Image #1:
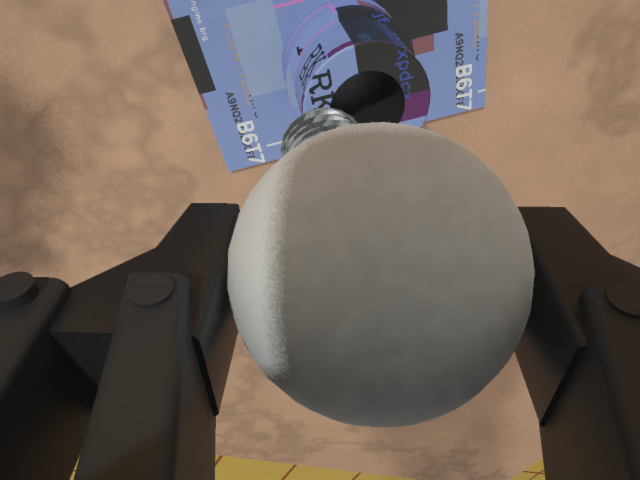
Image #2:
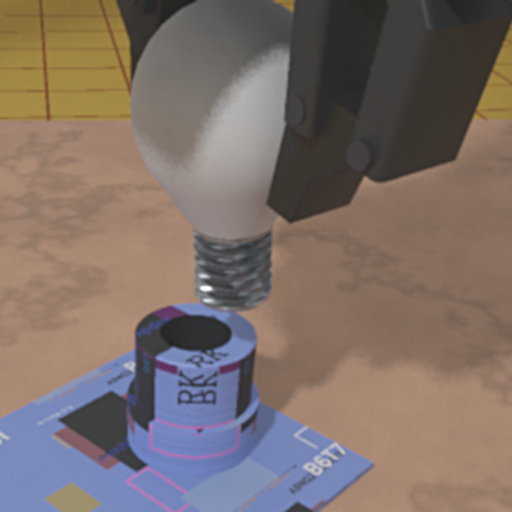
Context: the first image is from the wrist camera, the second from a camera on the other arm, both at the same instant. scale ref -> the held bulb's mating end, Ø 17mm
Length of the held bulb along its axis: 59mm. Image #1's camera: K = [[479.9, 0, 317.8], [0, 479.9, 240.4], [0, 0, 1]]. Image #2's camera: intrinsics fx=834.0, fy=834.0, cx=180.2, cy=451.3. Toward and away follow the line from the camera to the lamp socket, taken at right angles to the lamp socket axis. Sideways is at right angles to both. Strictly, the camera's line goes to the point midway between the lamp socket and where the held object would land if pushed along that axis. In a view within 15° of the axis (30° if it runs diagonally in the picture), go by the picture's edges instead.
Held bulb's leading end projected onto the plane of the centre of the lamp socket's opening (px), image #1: (310, 111)
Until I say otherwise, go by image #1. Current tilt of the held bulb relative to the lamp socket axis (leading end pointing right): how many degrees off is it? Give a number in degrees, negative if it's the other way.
-3
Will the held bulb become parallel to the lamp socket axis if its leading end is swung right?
Yes
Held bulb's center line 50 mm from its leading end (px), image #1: (399, 330)
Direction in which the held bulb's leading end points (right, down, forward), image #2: [0.04, 0.77, 0.64]
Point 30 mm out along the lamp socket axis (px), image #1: (404, 179)
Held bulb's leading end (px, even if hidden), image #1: (321, 146)
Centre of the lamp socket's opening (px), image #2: (196, 332)
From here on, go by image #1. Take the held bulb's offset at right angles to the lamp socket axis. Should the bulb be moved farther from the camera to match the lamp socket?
Yes
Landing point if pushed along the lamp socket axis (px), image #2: (228, 357)
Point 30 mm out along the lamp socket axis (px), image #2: (201, 213)
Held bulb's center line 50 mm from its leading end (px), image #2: (232, 48)
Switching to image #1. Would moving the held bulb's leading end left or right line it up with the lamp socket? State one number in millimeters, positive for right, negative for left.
12
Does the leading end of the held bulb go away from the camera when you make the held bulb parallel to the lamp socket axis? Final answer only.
No
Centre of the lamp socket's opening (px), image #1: (367, 109)
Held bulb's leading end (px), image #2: (232, 294)
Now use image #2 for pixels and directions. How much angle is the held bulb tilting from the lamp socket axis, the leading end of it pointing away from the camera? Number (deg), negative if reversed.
1
